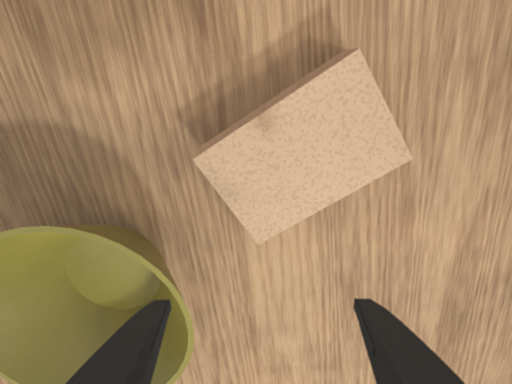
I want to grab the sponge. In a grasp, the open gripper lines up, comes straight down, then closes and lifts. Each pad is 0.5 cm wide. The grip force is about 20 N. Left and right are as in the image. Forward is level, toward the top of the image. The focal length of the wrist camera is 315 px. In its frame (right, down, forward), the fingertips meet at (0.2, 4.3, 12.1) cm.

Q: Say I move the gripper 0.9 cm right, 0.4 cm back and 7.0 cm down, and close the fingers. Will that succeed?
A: No

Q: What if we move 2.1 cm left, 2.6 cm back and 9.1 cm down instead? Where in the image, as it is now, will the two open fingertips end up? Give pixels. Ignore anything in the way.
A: (178, 236) and (281, 235)

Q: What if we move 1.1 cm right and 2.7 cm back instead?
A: (203, 353) and (371, 353)

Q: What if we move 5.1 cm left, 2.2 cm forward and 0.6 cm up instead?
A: (10, 267) and (215, 265)

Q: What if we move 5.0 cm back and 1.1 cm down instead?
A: (187, 368) and (334, 367)

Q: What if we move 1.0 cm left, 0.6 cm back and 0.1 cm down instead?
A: (149, 312) and (326, 311)

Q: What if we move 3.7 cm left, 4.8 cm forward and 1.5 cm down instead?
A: (68, 173) and (258, 170)
